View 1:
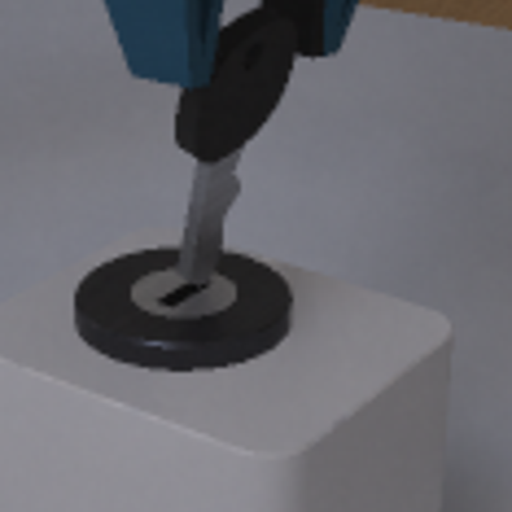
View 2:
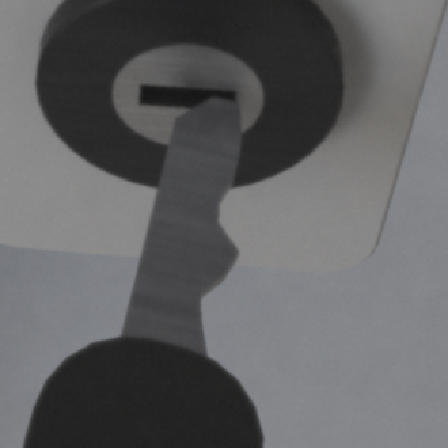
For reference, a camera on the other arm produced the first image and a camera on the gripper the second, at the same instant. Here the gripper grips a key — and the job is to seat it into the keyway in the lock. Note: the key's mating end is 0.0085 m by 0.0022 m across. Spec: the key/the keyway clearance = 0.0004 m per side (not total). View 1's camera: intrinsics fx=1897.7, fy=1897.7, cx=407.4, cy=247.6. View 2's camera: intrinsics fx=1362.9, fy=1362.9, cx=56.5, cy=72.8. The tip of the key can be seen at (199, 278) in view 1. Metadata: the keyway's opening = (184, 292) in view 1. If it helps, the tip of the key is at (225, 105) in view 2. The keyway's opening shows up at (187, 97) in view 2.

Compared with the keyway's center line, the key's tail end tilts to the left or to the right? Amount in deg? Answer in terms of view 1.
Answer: 8 degrees right

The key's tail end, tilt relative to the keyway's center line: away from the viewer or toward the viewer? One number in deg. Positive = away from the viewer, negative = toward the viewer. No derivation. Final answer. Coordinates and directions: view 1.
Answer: -18

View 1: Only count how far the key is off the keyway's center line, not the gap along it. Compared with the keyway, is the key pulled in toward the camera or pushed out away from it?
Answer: Pushed out

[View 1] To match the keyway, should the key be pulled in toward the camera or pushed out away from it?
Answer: Pulled in

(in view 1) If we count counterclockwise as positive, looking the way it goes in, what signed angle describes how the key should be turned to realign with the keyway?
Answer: 2°

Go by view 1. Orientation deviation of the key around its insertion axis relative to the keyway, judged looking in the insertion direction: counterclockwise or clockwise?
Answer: clockwise
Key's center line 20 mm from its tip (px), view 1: (220, 170)
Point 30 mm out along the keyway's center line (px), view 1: (183, 86)
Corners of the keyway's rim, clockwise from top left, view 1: (154, 302), (195, 277), (213, 283), (172, 308)
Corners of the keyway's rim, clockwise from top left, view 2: (140, 83), (237, 90), (234, 111), (138, 104)
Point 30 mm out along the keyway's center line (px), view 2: (174, 369)
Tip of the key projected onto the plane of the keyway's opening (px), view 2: (225, 99)
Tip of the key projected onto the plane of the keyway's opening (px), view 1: (199, 282)

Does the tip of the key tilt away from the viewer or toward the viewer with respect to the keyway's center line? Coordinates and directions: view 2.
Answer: Toward

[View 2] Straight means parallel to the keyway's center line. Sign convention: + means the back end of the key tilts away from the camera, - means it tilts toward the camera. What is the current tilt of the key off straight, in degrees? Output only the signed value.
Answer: +16
